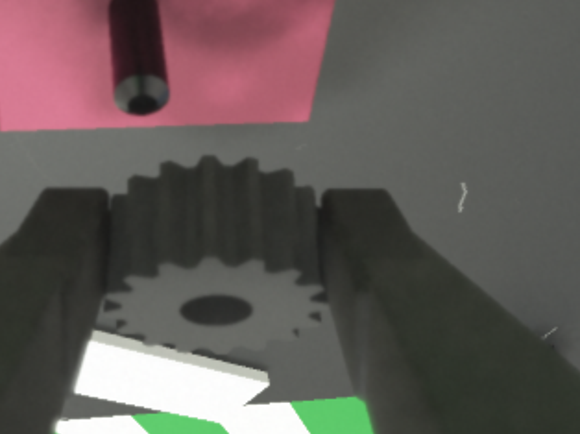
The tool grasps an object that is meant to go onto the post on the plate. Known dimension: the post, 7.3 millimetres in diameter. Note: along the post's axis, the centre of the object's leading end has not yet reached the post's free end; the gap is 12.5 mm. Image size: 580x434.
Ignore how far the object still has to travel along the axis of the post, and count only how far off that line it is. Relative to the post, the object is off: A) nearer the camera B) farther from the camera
B
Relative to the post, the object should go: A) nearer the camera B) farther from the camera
A
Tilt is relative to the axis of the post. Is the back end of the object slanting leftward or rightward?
It slants leftward.
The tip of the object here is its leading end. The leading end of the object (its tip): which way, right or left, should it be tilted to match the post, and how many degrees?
Left, 6.4°
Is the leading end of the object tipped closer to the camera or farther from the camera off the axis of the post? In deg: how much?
closer, 7.5 deg
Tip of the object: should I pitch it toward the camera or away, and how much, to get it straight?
Away, 7.5°
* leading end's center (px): (214, 213)
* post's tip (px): (142, 105)
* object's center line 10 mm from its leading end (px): (215, 287)
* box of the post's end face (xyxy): [127, 94, 158, 116]
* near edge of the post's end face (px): (140, 94)
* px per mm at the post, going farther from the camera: 5.6
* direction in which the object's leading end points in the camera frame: [-0.02, -0.80, 0.60]
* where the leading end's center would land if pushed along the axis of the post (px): (203, 141)
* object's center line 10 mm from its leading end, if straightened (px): (224, 280)
